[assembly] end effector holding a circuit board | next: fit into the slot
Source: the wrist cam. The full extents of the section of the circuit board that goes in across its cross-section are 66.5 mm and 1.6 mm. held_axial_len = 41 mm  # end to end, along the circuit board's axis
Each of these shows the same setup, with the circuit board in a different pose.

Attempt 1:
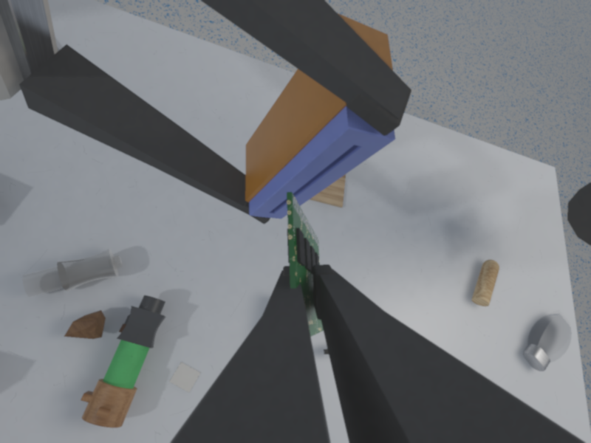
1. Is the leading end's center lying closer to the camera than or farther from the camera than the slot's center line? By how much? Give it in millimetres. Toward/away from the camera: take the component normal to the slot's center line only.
2.6 mm farther
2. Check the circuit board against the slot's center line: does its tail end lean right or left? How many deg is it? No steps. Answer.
0.1° right
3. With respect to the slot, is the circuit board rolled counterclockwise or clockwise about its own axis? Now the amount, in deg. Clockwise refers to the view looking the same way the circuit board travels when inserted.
36.7° counterclockwise
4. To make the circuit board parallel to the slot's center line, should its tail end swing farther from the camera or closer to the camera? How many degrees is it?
1.7° closer
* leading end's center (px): x=306, y=220
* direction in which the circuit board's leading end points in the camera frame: [-0.04, -0.96, 0.26]
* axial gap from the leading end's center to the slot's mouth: 12.9 mm

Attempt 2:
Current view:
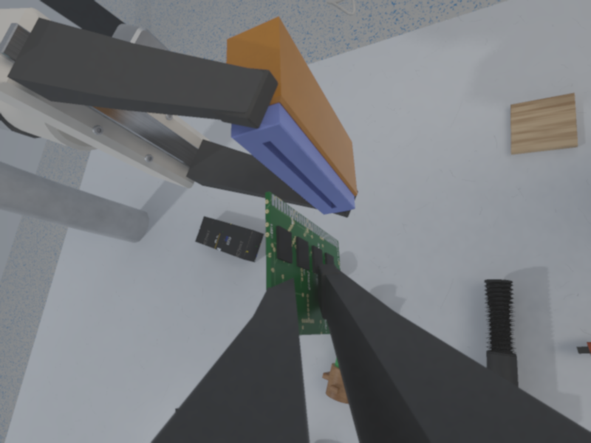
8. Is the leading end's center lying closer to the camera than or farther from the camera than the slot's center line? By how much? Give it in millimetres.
0.1 mm closer
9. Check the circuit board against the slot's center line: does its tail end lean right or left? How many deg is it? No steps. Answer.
0.0°
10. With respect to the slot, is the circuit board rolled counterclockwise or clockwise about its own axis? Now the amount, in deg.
0.0°
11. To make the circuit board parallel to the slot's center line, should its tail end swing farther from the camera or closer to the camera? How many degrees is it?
0.2° closer
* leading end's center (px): x=309, y=221
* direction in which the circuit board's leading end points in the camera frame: [-0.04, -0.95, 0.31]
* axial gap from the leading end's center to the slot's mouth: 16.7 mm

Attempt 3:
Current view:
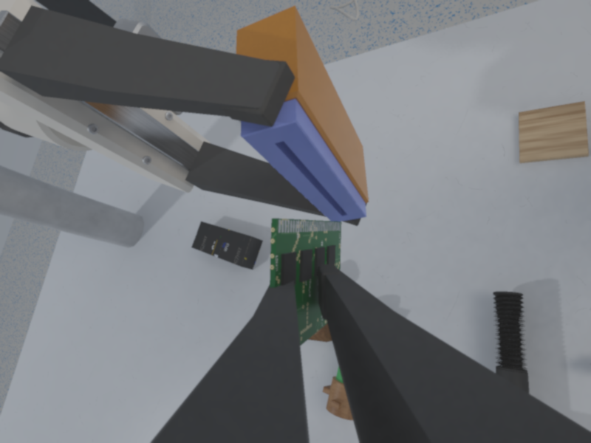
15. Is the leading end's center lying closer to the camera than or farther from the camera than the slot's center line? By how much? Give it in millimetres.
1.3 mm farther
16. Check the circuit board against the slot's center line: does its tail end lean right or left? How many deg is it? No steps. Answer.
4.5° left
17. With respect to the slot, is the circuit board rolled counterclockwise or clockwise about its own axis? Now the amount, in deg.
0.8° clockwise
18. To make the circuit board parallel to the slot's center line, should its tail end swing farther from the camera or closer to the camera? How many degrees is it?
19.0° closer
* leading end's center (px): x=315, y=220
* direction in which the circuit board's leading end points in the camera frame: [0.03, -1.00, 0.00]
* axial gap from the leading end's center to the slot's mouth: 12.3 mm

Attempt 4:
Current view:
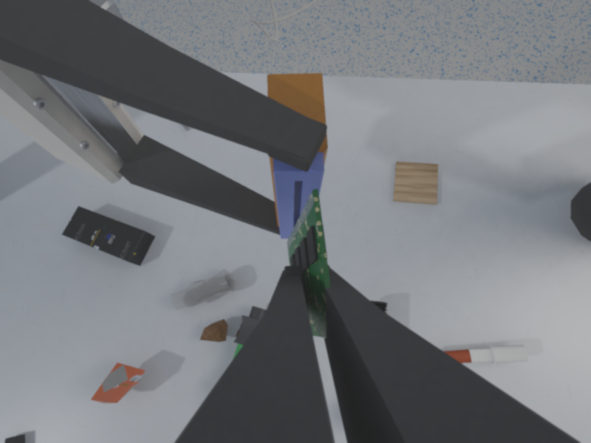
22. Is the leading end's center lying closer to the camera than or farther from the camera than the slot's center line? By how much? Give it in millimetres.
18.4 mm closer
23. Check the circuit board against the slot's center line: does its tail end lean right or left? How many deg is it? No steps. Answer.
3.6° right
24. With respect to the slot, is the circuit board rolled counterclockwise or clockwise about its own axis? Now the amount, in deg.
7.0° clockwise
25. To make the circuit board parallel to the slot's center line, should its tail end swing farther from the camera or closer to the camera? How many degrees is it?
2.6° closer
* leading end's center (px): x=298, y=221
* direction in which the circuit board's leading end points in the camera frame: [-0.10, -0.96, 0.27]
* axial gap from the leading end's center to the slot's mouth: 9.7 mm

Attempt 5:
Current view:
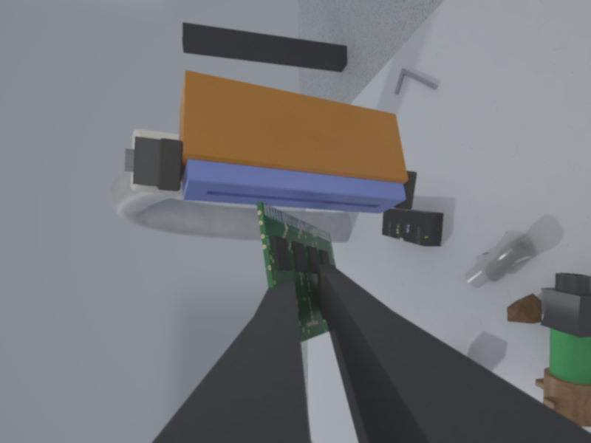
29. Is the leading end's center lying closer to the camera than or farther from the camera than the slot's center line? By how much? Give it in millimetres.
7.2 mm farther
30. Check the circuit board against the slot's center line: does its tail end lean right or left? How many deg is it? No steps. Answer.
4.7° right
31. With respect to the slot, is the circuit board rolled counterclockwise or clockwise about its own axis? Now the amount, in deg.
43.8° clockwise
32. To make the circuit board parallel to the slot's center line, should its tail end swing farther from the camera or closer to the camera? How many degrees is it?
2.9° closer
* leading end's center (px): x=301, y=221
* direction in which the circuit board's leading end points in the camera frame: [-0.16, -0.96, 0.25]
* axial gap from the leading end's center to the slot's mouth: 5.8 mm

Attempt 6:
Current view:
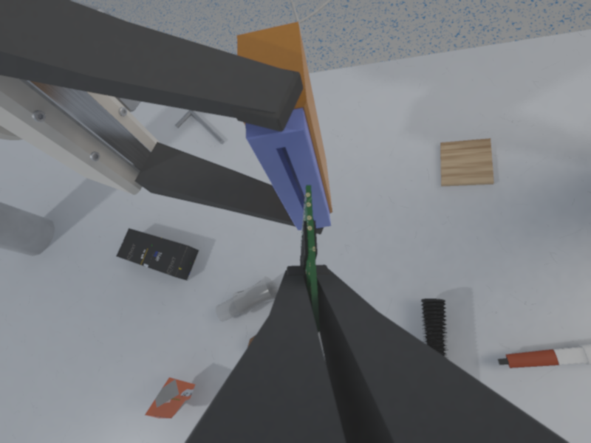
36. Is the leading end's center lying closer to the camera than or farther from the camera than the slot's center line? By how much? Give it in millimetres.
3.6 mm farther
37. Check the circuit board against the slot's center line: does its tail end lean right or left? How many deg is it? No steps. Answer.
2.2° left
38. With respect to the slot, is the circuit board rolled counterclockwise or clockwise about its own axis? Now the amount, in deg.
11.2° clockwise
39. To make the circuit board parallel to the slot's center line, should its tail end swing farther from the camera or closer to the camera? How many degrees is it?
1.6° closer
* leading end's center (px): x=304, y=221
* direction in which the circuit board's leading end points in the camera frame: [-0.04, -0.94, 0.33]
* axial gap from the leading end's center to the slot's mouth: 9.9 mm

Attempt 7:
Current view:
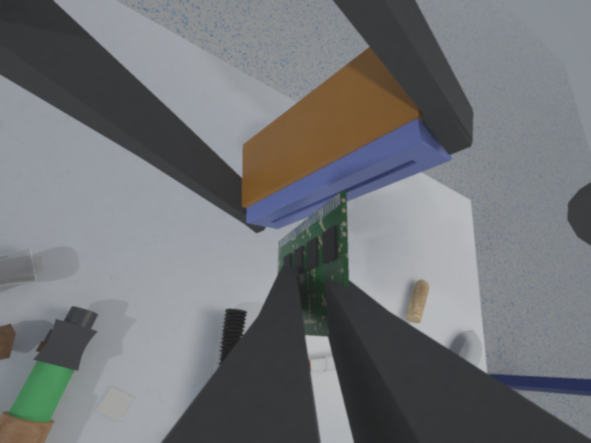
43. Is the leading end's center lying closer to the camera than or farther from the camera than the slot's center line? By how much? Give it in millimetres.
10.5 mm farther
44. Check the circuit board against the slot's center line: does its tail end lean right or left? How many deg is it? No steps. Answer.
3.3° left
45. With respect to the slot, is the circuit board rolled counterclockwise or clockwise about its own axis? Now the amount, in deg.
21.8° counterclockwise
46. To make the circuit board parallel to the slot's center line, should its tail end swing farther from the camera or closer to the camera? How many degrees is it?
0.6° closer
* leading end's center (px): x=304, y=221
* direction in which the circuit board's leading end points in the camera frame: [0.02, -0.95, 0.30]
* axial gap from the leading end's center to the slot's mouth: 4.8 mm

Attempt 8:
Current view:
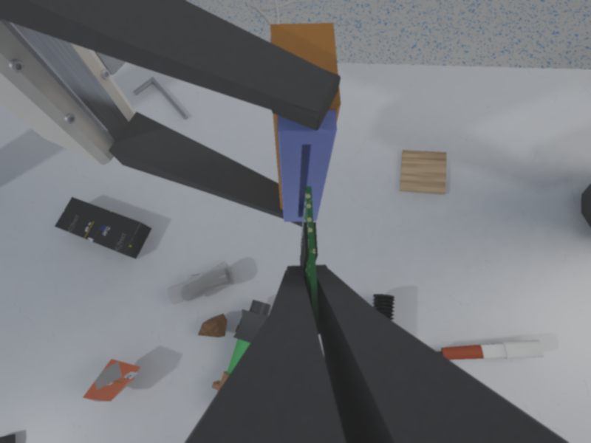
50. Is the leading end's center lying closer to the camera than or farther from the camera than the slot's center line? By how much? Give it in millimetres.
0.0 mm
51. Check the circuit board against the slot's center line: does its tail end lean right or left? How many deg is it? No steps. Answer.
0.0°
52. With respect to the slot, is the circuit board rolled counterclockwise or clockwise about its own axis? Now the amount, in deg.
0.0°
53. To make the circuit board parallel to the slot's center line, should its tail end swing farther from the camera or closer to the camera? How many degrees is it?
0.0°
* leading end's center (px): x=304, y=221
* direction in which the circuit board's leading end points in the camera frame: [-0.04, -0.95, 0.31]
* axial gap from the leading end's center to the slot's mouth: 13.5 mm
